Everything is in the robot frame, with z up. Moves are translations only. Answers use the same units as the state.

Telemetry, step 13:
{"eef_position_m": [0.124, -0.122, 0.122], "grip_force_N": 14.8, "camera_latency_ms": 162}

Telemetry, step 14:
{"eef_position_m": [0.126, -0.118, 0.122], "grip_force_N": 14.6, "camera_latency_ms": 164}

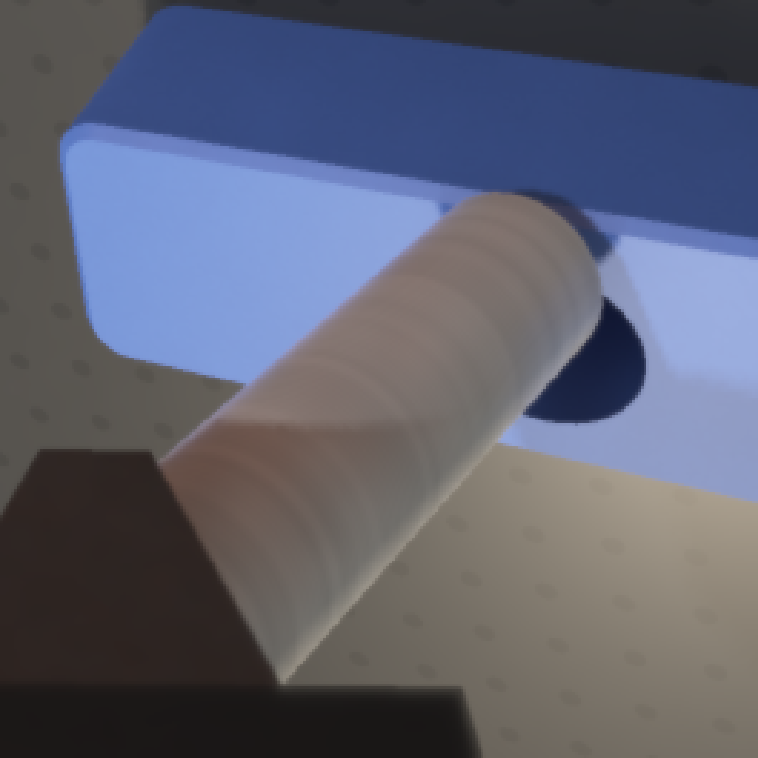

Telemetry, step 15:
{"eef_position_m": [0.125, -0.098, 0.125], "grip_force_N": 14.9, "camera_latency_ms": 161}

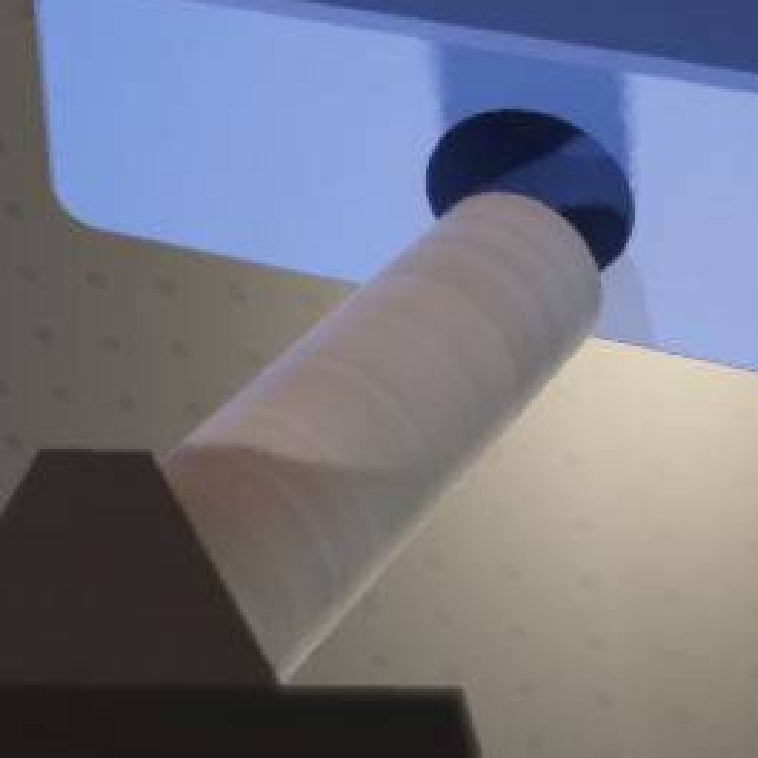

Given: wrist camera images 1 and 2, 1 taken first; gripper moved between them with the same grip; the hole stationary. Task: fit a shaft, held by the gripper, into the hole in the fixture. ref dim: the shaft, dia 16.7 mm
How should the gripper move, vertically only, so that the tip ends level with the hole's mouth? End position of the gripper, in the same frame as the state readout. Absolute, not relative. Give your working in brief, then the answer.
Now at [0.125, -0.098, 0.125]
Move by [0.000, 0.000, -0.007]
x: 0.125 + 0.000 = 0.125
y: -0.098 + 0.000 = -0.098
z: 0.125 - 0.007 = 0.118
Final answer: [0.125, -0.098, 0.118]
